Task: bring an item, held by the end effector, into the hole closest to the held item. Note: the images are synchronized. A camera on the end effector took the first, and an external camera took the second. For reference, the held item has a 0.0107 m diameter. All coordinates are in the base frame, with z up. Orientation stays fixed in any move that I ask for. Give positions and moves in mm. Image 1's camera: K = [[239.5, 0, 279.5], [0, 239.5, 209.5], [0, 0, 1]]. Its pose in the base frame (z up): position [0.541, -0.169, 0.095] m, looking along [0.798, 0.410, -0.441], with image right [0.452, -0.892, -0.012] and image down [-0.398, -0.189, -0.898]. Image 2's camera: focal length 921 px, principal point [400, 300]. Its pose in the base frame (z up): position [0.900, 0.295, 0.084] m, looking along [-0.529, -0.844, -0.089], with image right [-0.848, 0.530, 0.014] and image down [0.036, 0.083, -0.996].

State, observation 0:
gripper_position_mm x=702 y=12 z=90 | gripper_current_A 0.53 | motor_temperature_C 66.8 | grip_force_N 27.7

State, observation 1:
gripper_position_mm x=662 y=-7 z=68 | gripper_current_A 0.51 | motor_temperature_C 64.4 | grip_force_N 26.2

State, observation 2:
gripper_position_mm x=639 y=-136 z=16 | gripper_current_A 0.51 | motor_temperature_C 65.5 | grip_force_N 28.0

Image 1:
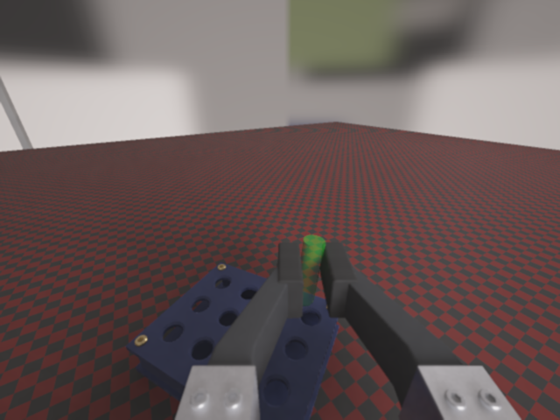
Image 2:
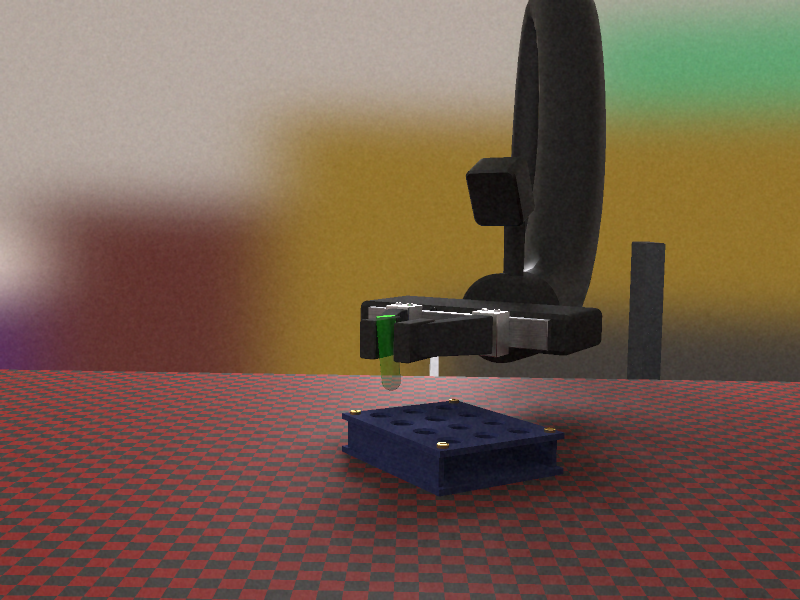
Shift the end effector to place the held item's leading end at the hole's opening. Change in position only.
x=5 y=-3 z=-14
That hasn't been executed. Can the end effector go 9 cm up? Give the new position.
x=639 y=-136 z=106
